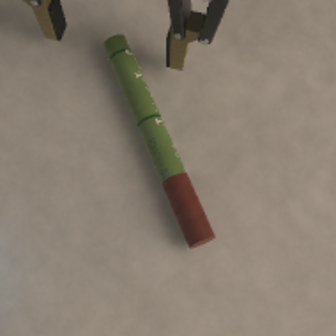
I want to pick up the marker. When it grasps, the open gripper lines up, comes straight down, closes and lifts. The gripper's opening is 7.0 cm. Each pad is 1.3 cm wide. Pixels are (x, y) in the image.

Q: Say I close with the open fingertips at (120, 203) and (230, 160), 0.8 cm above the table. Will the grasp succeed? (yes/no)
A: yes
